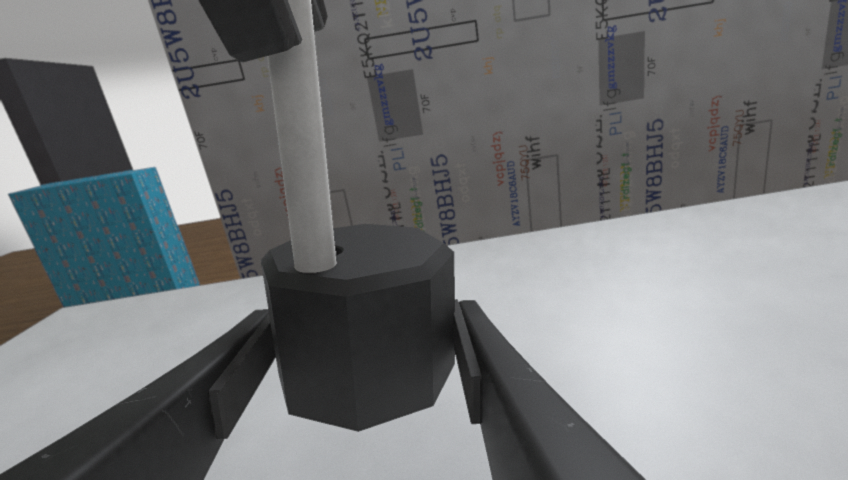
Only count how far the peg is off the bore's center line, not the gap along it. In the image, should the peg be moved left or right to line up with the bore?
Right
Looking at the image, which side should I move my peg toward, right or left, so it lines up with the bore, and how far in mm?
Right, 1.6 mm
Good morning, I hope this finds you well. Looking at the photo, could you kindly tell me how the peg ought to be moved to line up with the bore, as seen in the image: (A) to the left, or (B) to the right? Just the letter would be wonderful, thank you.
B
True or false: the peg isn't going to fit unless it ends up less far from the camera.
False
